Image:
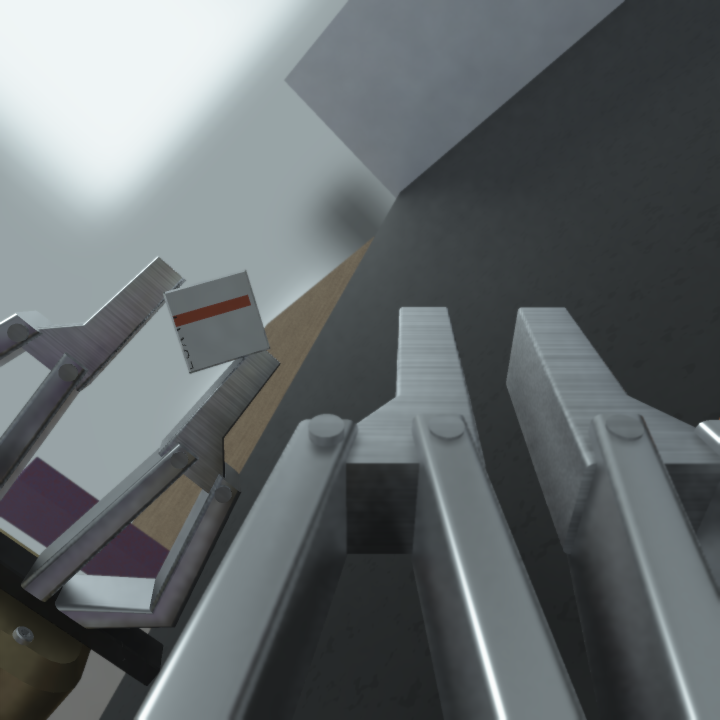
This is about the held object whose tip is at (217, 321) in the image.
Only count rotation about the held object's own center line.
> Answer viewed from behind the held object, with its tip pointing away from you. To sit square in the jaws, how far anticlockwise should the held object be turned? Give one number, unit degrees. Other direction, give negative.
-31.3
